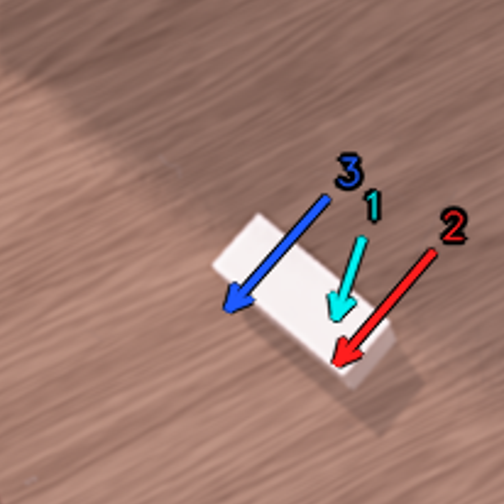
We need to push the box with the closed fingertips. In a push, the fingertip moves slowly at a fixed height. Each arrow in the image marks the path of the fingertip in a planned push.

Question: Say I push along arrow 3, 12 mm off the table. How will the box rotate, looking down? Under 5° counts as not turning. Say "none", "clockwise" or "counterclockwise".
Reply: counterclockwise
